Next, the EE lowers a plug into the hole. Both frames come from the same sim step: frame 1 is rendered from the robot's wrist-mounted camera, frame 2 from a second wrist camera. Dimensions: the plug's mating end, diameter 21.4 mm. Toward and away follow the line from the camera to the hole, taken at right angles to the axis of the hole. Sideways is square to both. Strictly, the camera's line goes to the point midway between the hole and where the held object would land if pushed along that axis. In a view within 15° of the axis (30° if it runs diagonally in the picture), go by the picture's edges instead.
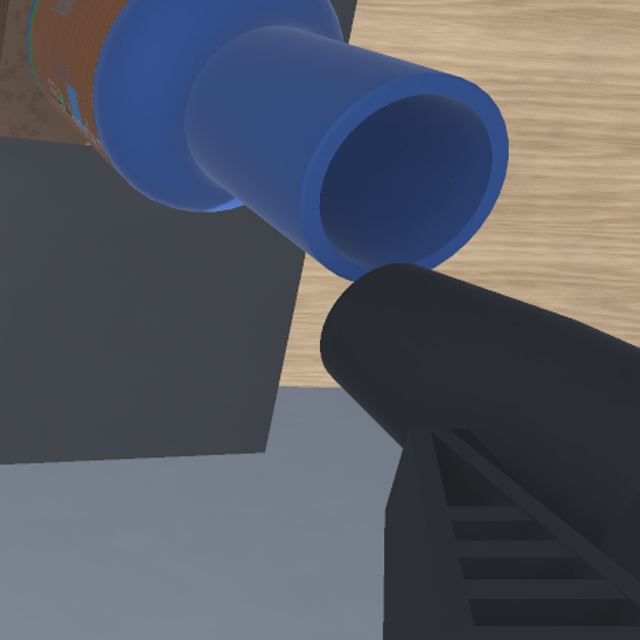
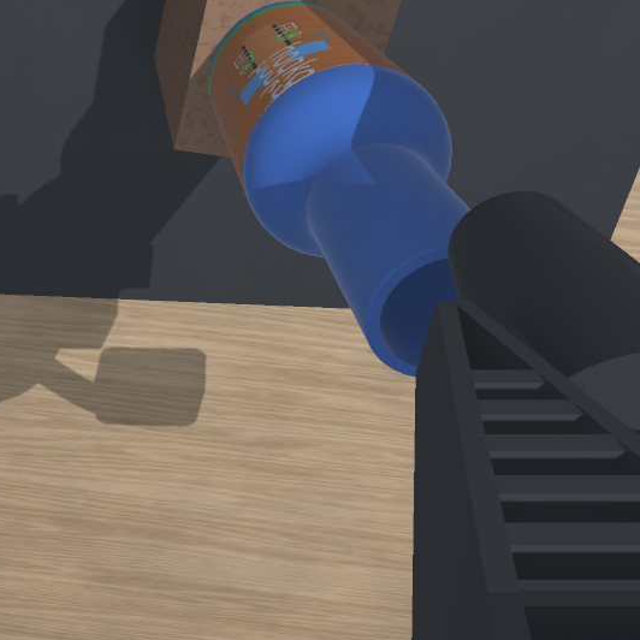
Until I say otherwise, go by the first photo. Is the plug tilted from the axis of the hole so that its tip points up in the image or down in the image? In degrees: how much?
4° down
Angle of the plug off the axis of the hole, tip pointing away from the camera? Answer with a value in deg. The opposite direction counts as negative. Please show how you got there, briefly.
Tip at [381, 327]
30 mm back along its center line: [566, 443]
If it were straight, that would be at [531, 448]
The difference has a component of 24.3 px away from the camera
At about 7.66 px/mm, that's 24.3 / 7.66 = 3.2 mm
Its tail end leans asin(3.2 / 30) = 6° that way, so its tip points towards the camera
So: -6
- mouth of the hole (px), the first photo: [405, 185]
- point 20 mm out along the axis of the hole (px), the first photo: [502, 236]
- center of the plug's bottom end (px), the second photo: [511, 244]
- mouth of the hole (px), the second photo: [449, 314]
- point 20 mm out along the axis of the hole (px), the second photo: [499, 386]
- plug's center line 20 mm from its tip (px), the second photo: [556, 314]
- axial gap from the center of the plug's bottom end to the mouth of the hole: 6.6 mm
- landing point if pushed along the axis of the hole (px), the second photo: [493, 226]
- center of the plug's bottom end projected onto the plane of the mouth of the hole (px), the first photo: [357, 307]
